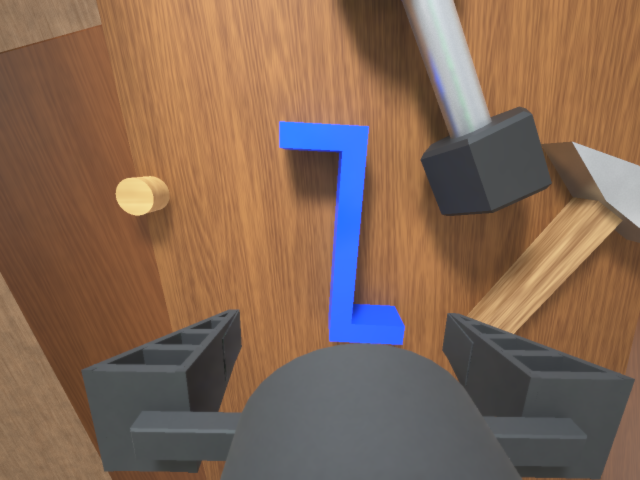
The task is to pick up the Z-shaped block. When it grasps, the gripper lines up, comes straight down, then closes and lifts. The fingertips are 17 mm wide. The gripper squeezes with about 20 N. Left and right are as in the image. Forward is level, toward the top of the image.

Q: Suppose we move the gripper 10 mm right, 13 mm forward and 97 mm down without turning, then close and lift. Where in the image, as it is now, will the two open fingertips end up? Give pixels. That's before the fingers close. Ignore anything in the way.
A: [289, 237] and [406, 239]

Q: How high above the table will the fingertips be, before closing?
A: 24 mm

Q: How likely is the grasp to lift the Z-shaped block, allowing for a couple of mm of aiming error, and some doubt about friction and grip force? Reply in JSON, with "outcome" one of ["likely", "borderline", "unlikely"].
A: {"outcome": "likely"}
